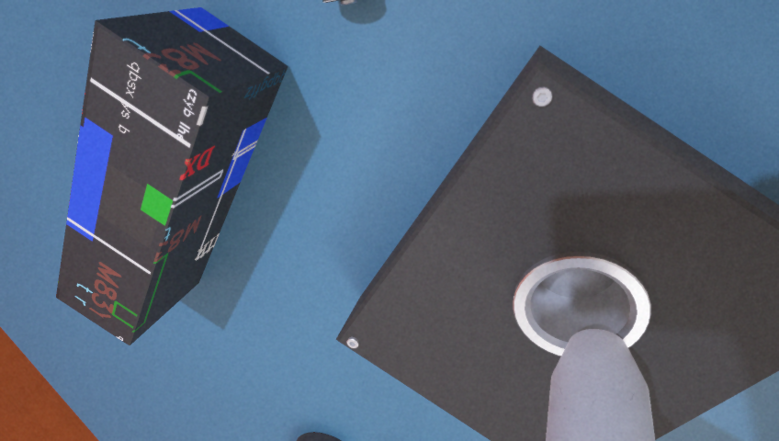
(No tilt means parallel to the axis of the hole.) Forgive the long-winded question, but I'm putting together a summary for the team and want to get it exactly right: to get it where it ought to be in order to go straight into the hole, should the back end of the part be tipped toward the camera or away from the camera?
Toward

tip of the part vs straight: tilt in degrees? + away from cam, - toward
-2°

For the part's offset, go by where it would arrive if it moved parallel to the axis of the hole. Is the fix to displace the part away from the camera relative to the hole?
No

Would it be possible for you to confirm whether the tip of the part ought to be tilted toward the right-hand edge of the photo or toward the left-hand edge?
It ought to be tilted toward the left-hand edge.

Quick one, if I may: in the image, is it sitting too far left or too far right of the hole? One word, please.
right

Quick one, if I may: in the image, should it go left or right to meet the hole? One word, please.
left
